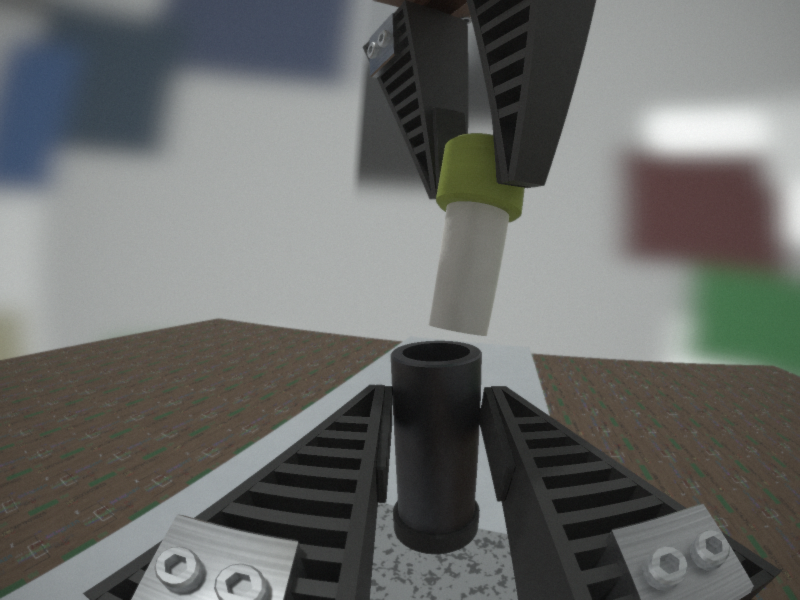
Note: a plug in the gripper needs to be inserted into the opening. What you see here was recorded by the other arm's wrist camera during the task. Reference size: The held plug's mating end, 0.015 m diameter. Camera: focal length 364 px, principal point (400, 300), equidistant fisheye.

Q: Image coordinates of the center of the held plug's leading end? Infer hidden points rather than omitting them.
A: (457, 330)

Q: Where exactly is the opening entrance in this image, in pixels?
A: (436, 351)

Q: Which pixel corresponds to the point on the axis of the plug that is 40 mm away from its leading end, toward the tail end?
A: (484, 169)

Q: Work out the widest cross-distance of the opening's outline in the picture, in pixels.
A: 68 px

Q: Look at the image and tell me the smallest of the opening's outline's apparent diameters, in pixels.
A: 19 px

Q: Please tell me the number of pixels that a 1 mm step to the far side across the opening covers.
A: 1.2

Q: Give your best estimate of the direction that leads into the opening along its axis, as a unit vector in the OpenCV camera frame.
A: [0.04, 0.99, 0.13]

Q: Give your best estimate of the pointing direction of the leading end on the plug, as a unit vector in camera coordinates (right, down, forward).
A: [-0.18, 0.98, 0.00]

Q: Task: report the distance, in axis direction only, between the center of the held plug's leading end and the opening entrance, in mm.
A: 3.8 mm

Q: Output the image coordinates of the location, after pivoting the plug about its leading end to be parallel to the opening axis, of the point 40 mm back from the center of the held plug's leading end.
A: (452, 158)

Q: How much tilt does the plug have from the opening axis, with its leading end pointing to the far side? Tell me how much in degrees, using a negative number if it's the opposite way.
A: -9

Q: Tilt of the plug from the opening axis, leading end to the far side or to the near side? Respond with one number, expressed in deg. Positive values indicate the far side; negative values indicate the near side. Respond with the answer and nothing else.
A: -9

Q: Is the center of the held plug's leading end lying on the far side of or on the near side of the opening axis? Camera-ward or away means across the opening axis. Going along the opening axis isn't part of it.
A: Far side

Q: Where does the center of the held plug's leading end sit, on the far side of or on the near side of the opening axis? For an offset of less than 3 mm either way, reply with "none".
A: Far side

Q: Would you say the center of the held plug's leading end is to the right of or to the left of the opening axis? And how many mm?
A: Right, 5.0 mm
